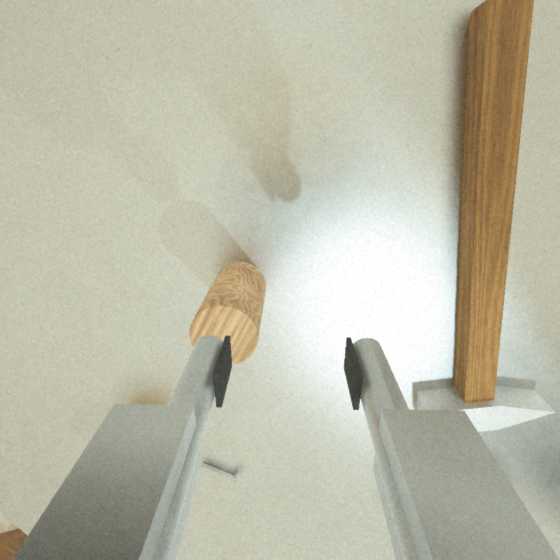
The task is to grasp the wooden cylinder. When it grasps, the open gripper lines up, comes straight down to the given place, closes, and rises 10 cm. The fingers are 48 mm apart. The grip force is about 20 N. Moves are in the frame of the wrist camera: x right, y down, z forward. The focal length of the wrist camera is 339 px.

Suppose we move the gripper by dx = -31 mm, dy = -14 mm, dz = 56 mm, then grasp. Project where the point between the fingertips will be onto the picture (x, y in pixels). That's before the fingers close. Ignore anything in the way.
[233, 308]

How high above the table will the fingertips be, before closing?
31 mm

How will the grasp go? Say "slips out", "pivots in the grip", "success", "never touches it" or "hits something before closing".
success

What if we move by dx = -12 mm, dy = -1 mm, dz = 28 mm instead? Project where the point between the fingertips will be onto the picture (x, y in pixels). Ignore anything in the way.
[262, 338]

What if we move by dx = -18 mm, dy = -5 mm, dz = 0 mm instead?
[244, 339]

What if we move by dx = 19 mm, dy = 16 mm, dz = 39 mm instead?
[321, 366]

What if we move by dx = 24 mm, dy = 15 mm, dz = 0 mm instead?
[344, 386]
